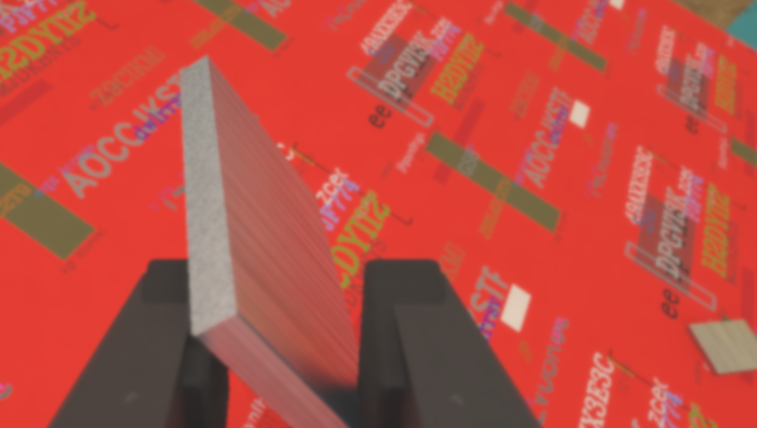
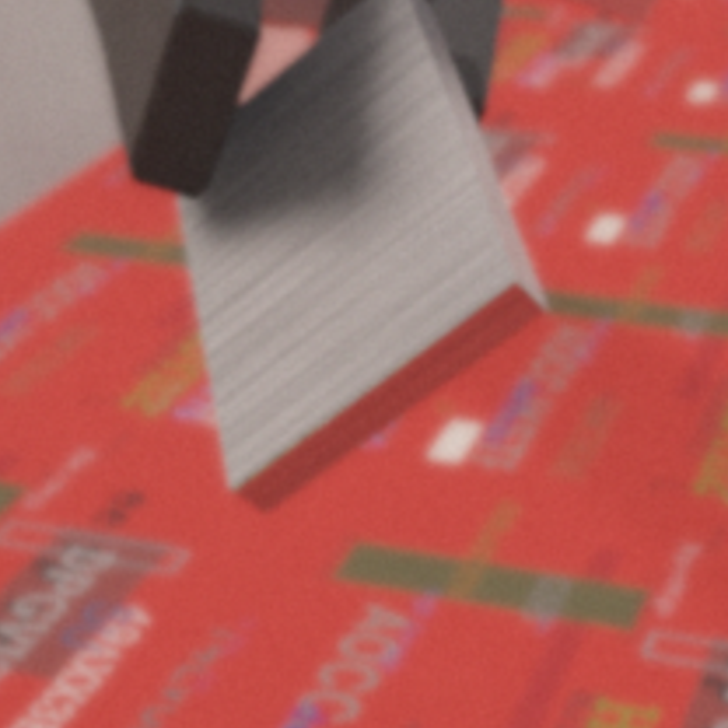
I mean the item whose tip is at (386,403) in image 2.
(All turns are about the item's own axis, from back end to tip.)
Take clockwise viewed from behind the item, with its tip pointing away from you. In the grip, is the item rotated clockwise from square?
No

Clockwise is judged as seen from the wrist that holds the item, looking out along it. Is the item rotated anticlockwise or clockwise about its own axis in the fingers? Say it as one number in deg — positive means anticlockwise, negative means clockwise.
+31

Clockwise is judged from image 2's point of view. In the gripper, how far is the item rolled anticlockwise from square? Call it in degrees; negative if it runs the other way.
-31

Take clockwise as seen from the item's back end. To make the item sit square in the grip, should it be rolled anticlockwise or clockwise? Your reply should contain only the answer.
Clockwise

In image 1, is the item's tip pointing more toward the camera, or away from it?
Away
